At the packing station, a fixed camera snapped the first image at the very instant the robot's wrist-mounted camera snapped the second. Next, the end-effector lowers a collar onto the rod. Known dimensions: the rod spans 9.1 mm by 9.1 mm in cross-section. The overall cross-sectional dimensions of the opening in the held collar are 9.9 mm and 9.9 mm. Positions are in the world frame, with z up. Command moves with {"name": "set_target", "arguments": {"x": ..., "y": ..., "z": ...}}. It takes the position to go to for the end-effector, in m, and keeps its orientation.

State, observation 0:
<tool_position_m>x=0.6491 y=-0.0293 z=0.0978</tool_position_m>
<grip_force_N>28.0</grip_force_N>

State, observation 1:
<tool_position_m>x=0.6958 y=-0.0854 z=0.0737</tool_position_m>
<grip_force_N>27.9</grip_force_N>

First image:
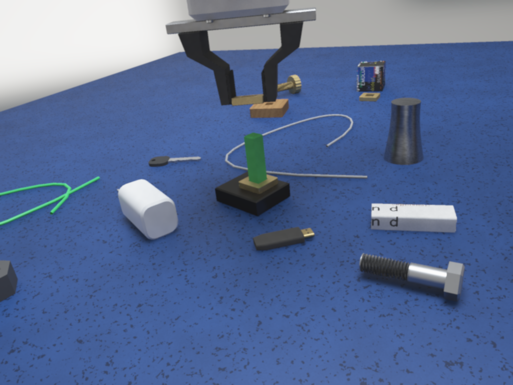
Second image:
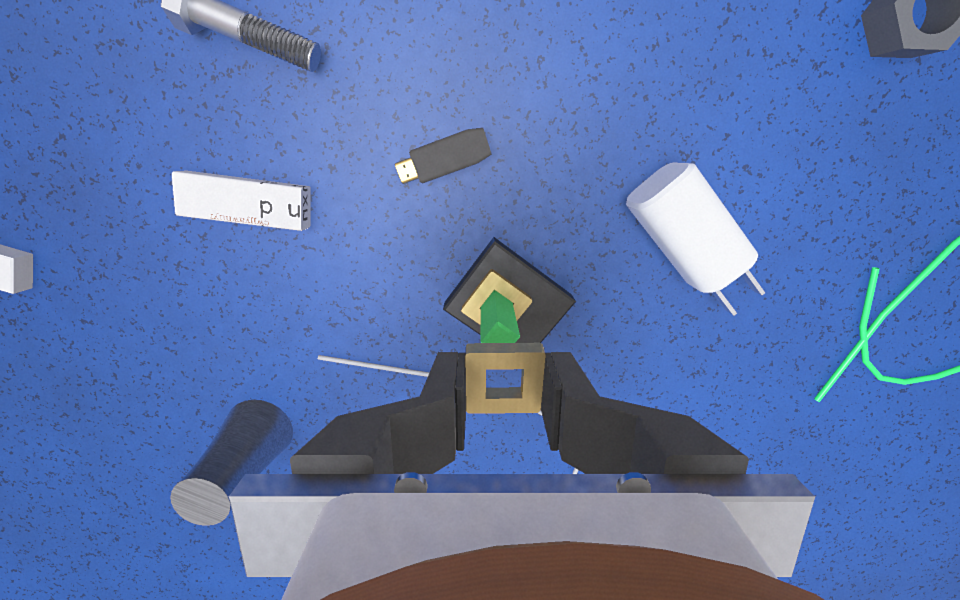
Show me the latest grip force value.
27.9 N

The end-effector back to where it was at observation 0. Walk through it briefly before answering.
Now at x=0.6958 y=-0.0854 z=0.0737
Move by x=-0.0467 y=0.0561 z=0.0241
x: 0.6958 - 0.0467 = 0.6491
y: -0.0854 + 0.0561 = -0.0293
z: 0.0737 + 0.0241 = 0.0978
Final answer: {"name": "set_target", "arguments": {"x": 0.6491, "y": -0.0293, "z": 0.0978}}
